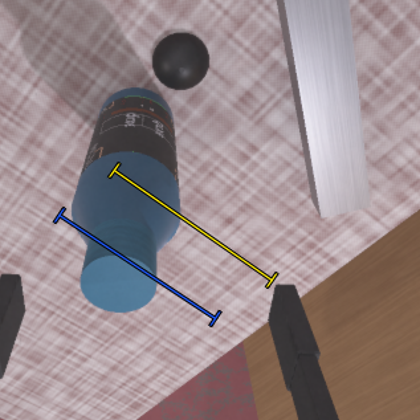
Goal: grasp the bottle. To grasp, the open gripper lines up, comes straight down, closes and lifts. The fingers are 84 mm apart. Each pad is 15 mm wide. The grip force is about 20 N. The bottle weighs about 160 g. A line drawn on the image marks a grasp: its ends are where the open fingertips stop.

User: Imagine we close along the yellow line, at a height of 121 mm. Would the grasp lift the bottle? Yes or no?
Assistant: No
